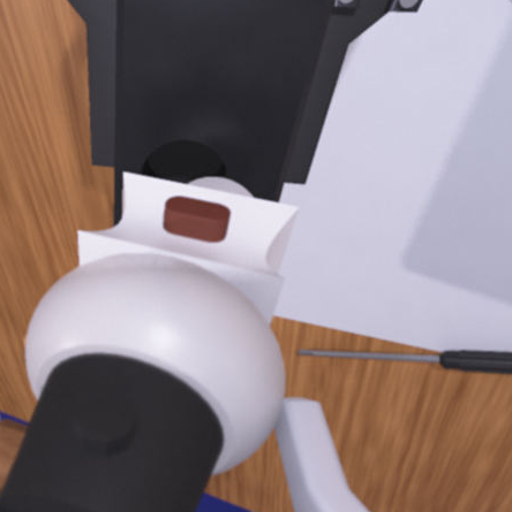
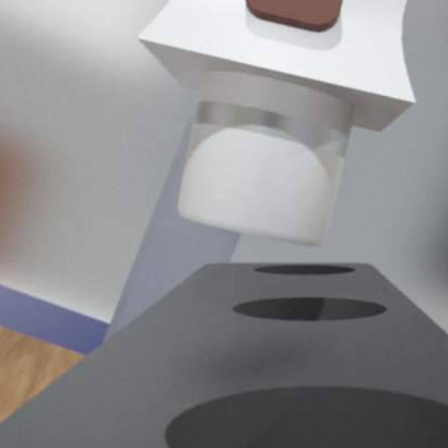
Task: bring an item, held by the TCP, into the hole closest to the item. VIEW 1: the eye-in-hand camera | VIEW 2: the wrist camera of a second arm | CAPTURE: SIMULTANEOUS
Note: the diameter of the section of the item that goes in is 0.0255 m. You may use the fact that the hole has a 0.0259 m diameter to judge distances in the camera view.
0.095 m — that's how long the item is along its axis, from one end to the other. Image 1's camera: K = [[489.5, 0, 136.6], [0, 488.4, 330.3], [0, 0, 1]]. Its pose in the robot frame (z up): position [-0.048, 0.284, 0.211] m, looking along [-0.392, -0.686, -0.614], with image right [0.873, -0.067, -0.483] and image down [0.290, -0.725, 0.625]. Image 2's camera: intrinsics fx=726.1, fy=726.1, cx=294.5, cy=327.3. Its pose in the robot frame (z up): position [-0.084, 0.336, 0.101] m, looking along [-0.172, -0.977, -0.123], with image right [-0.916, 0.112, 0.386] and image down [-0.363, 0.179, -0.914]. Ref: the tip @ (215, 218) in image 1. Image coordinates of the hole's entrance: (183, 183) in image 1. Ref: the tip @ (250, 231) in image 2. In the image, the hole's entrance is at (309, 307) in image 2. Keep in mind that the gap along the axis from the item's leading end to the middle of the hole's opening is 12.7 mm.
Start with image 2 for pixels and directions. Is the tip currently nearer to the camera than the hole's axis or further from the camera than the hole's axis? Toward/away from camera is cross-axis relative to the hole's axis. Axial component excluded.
Further

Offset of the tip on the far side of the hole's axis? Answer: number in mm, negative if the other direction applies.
3

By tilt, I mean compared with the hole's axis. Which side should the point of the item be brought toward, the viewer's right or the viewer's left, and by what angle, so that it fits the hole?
The viewer's right, 13°
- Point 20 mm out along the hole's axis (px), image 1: (180, 219)
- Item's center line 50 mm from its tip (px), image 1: (165, 338)
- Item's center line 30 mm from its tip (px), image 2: (289, 49)
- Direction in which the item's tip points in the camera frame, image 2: [-0.22, 0.96, 0.16]
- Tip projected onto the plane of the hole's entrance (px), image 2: (251, 305)
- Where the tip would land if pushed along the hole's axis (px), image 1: (215, 196)
